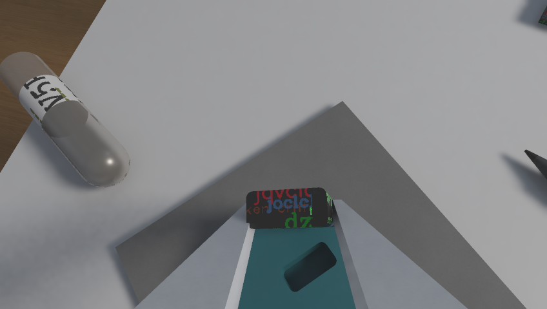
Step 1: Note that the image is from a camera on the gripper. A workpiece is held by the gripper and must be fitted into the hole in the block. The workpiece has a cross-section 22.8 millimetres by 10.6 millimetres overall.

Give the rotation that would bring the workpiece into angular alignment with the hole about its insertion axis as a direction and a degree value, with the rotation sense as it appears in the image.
anticlockwise 33 deg
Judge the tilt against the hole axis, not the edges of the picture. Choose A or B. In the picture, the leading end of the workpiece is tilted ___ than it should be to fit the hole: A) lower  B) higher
B
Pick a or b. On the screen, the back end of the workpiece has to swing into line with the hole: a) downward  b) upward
b
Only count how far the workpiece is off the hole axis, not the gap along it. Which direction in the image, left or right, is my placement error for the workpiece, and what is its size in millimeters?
Right, 2.3 mm
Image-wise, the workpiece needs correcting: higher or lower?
Lower
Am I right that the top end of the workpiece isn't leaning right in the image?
Yes
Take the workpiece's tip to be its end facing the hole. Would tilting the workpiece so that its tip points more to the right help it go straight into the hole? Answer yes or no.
no
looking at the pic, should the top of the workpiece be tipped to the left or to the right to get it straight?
right
